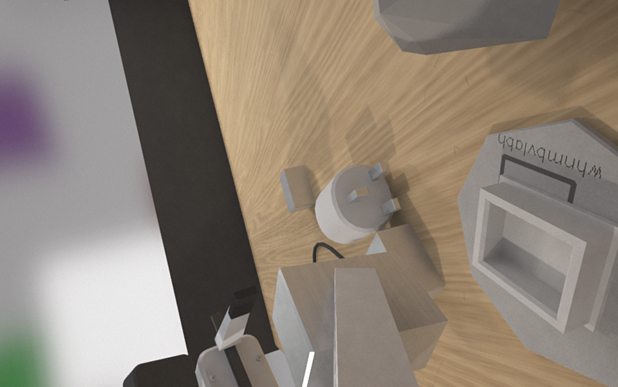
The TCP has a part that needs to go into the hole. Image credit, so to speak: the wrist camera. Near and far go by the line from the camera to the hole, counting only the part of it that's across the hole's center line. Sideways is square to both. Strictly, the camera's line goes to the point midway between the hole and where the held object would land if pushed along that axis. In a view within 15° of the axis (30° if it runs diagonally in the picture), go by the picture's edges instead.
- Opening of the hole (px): [518, 255]
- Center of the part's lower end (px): [411, 306]
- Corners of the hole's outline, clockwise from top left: [487, 202], [570, 247], [554, 315], [480, 261]
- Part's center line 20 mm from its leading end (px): [354, 318]
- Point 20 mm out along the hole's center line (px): [469, 272]
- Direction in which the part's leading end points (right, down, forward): [0.93, -0.08, 0.35]
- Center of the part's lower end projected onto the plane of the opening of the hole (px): [514, 270]
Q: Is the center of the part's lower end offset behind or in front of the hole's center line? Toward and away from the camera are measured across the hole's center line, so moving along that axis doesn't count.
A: Behind
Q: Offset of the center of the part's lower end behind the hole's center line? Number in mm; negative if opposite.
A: 5.1
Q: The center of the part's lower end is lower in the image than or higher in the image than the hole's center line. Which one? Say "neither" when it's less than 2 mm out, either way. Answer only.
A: Lower
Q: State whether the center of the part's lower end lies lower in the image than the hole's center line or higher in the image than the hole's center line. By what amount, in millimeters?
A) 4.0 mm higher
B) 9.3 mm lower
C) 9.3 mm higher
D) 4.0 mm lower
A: D
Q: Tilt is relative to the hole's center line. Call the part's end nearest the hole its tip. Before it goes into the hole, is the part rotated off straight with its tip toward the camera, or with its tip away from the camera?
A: It's rotated with its tip away from the camera.
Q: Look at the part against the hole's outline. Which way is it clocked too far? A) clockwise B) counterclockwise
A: A
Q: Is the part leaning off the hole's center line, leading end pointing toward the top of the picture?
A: No
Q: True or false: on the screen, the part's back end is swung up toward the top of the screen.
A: True
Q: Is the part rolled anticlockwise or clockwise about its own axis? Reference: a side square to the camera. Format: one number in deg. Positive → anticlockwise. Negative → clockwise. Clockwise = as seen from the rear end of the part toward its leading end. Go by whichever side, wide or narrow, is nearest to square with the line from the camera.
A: 35
